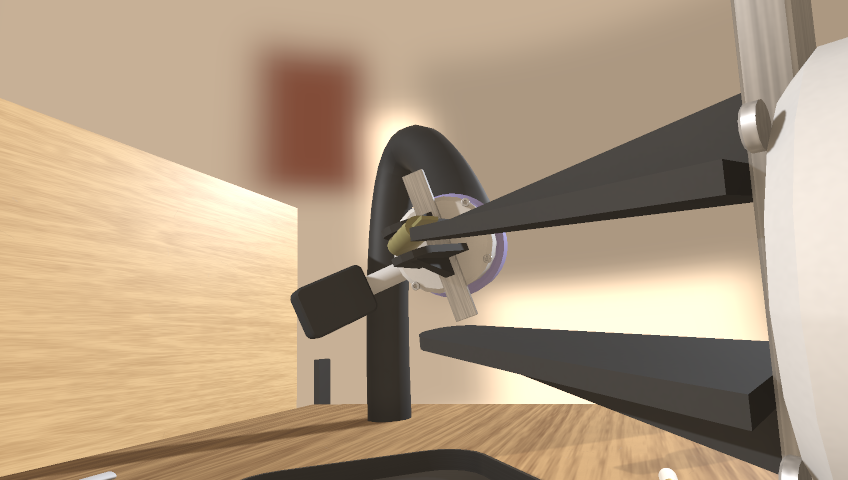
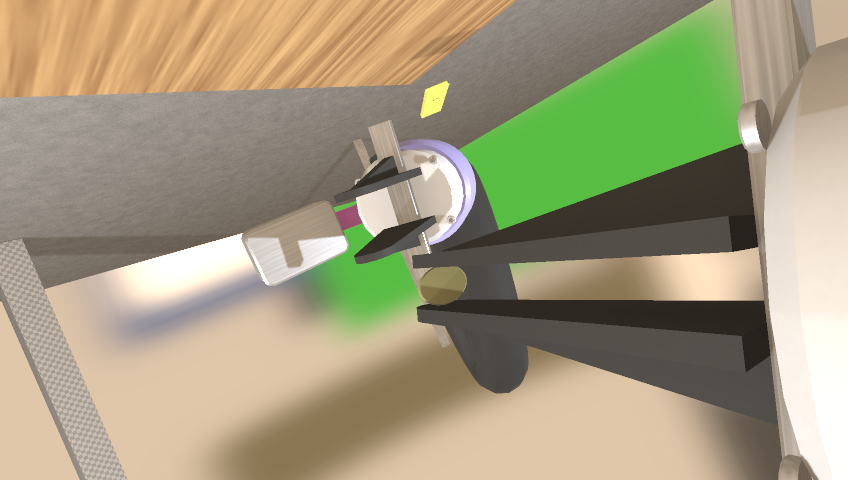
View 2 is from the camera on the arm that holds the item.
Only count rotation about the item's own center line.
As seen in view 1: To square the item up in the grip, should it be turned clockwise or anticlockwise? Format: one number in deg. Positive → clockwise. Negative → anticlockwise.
-18
